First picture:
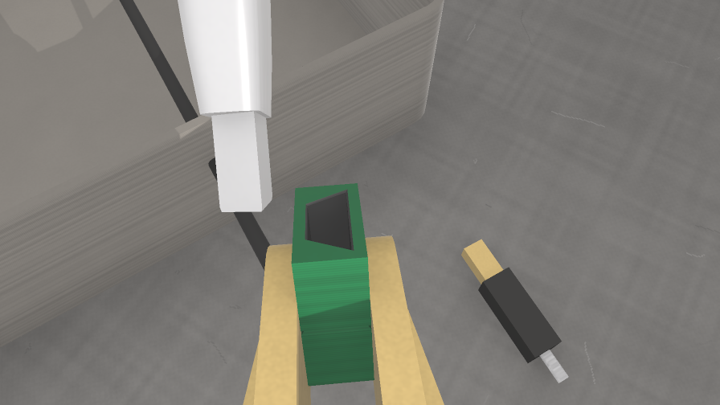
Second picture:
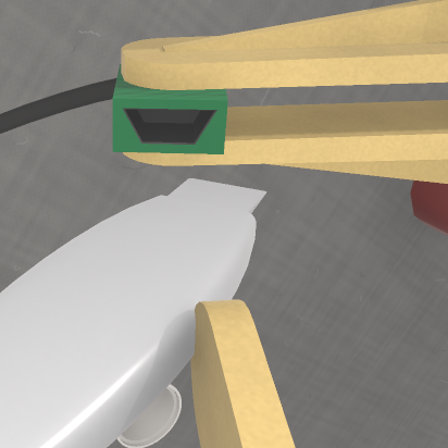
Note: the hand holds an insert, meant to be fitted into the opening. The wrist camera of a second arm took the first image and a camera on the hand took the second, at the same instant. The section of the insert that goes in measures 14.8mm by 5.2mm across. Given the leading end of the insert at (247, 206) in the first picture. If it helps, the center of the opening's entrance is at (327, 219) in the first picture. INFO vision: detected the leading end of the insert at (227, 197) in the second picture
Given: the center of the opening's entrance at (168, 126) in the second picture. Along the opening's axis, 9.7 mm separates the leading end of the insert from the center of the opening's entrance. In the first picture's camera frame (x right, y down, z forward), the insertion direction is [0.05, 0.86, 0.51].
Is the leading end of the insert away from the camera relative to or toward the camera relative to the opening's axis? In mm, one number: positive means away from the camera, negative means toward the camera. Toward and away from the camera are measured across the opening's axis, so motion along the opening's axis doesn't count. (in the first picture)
-10

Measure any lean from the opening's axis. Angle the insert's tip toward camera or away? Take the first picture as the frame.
away

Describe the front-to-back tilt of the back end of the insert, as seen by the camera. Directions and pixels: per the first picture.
Leaning away from the camera

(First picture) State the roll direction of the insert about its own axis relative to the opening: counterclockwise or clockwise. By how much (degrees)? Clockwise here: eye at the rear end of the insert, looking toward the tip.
counterclockwise, 1.4°
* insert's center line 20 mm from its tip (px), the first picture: (233, 44)
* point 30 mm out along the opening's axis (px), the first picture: (309, 16)
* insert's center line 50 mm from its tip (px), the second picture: (88, 330)
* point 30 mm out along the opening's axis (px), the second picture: (168, 192)
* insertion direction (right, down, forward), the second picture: [0.09, -0.50, 0.86]
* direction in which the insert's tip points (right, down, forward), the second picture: [0.50, -0.43, 0.75]
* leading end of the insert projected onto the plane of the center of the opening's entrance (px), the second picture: (224, 176)
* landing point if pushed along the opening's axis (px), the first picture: (258, 268)

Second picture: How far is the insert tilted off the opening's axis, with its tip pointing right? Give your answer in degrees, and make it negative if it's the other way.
24.6

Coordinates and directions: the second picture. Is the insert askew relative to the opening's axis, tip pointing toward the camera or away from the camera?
away

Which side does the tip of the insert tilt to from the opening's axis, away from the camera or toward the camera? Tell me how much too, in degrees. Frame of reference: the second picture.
away, 3.9°
